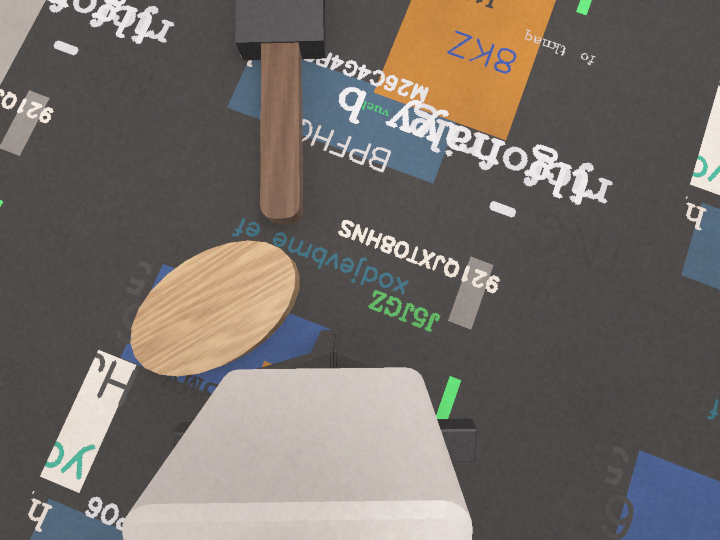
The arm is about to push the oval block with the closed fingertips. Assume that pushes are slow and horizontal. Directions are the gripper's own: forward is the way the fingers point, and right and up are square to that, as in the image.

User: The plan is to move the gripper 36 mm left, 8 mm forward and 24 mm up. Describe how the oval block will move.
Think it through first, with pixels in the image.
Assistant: The push goes from [337, 354] to [257, 299].
In the image, it goes mostly left.
The center of mass is at [219, 307].
The push's line passes above the center of mass.
Pushing left, above the center of mass, turns it counterclockwise.
Answer: It slides, and turns counterclockwise by about 25° (seen from above).

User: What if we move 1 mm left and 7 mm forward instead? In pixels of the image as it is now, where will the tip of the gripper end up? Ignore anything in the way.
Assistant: [335, 347]
